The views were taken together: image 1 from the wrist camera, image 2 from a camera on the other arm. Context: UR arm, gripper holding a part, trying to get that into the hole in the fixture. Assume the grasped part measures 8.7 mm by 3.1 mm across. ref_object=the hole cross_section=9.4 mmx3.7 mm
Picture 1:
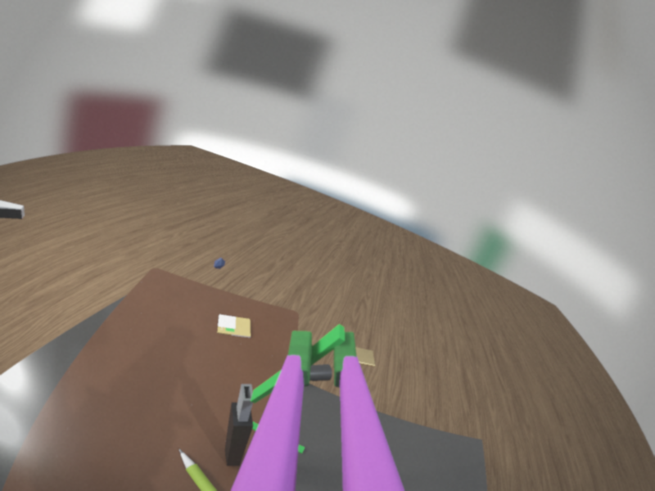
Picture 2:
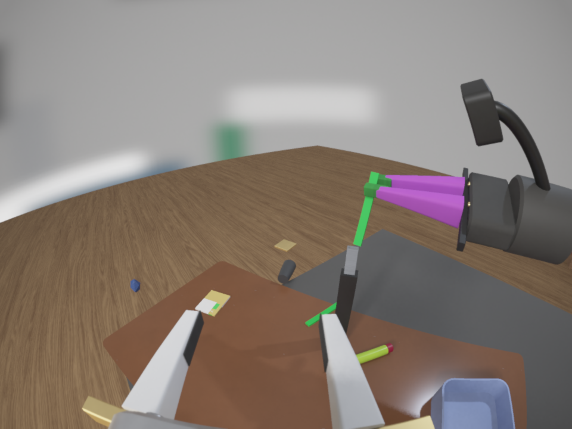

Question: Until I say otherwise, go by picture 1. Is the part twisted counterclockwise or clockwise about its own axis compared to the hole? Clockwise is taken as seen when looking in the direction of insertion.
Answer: Clockwise

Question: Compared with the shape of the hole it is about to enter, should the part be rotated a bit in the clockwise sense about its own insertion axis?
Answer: No
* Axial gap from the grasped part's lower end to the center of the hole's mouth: 2 mm
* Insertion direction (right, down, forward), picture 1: [-0.33, 0.86, 0.38]

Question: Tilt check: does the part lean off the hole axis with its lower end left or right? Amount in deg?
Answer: Left, 21°

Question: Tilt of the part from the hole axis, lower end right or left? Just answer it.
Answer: Left
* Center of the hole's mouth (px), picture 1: [247, 392]
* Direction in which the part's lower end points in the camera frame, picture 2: [-0.22, 0.97, 0.14]
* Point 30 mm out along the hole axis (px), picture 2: [356, 222]
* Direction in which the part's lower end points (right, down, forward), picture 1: [-0.64, 0.69, 0.34]
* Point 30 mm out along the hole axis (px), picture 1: [254, 365]
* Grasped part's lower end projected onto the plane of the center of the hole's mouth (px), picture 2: [357, 246]
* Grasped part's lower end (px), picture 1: [254, 396]
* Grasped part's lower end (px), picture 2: [357, 245]

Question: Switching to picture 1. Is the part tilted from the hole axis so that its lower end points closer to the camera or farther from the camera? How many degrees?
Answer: Farther, 2°

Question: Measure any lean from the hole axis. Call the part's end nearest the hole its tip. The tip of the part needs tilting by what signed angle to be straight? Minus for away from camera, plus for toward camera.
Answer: +2°
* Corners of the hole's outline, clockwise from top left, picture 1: [243, 386], [249, 386], [251, 398], [245, 398]
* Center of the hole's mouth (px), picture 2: [352, 247]

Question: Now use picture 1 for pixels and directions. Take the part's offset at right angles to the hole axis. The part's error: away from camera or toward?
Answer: Toward the camera.

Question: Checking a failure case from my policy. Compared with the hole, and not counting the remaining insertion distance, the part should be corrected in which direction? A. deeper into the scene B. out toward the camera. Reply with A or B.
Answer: A
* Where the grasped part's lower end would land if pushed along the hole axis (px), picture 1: [253, 398]
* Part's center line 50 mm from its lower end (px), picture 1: [301, 363]

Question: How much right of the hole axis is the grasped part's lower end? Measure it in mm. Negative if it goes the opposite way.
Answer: 5

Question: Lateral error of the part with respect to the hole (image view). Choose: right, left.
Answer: Right

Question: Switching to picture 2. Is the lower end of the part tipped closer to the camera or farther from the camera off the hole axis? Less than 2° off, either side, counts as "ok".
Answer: Closer

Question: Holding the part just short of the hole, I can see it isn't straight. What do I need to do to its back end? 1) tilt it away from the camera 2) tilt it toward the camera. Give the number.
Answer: 2
